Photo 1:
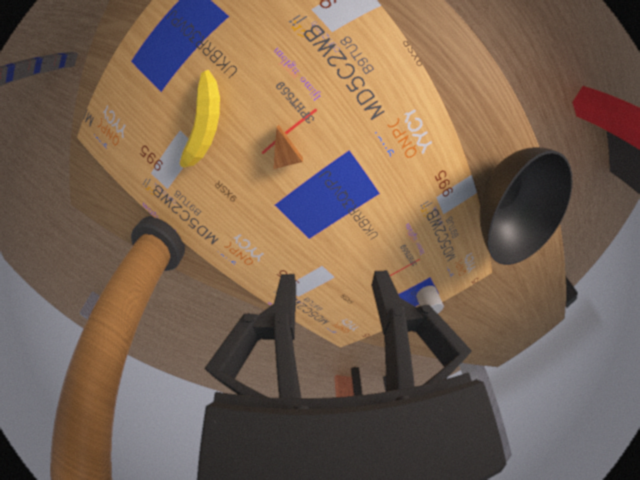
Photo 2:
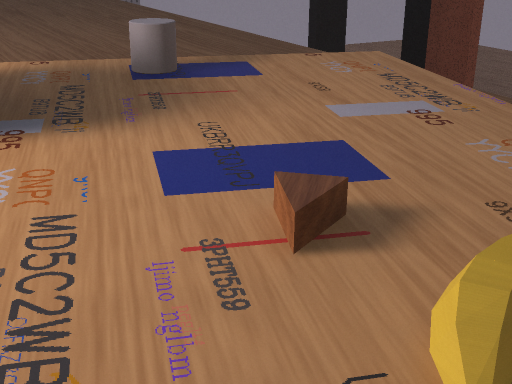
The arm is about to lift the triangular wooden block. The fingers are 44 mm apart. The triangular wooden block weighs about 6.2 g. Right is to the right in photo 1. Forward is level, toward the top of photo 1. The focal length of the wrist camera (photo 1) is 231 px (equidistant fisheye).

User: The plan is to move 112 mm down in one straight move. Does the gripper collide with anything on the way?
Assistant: No.

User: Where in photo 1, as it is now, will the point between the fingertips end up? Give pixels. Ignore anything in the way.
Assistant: (324, 192)

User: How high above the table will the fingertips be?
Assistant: 37 mm
